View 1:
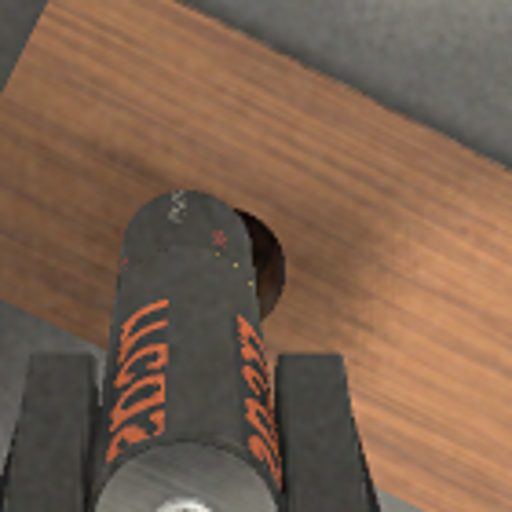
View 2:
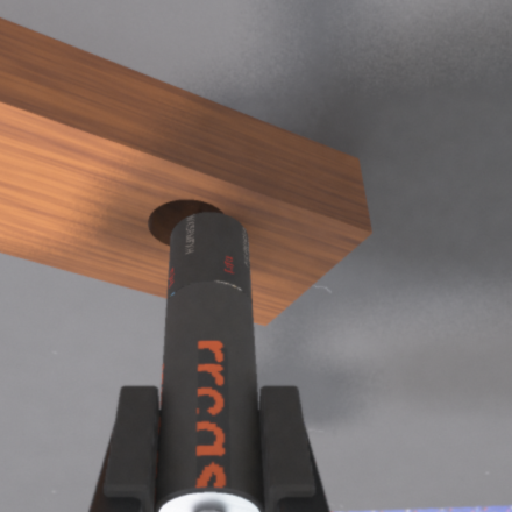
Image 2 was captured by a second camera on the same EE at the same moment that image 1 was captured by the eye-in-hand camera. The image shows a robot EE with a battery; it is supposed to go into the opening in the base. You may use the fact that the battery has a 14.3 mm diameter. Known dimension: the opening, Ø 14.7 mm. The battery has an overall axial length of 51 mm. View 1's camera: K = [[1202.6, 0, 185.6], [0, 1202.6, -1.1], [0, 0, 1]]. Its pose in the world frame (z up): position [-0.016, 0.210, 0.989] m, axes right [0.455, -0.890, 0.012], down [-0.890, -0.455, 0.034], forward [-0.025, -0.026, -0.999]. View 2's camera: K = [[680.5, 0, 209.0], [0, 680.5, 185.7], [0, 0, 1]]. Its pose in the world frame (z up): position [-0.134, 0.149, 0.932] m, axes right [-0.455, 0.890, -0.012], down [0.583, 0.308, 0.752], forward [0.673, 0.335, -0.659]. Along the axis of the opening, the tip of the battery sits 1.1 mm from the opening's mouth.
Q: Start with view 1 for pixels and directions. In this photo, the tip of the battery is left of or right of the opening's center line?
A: Left
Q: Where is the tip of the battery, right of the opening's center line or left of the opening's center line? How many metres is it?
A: 0.0039 m left
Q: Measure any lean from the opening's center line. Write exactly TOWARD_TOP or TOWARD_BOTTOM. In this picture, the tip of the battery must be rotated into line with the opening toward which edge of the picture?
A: TOWARD_BOTTOM
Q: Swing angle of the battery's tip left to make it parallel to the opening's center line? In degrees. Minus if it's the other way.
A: 1
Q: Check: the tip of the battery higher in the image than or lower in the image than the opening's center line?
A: Higher
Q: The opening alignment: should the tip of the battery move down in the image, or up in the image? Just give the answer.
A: Down
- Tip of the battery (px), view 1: (186, 250)
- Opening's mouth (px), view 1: (220, 271)
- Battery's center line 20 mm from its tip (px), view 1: (186, 332)
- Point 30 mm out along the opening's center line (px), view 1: (234, 361)
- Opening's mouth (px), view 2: (188, 225)
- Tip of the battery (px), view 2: (209, 239)
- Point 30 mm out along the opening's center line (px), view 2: (181, 380)
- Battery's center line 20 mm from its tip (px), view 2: (209, 327)
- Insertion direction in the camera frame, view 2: [0.01, -0.75, 0.66]
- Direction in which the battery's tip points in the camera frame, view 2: [0.00, -0.65, 0.76]
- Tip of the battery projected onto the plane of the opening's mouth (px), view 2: (209, 234)
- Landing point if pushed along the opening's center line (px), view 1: (185, 247)
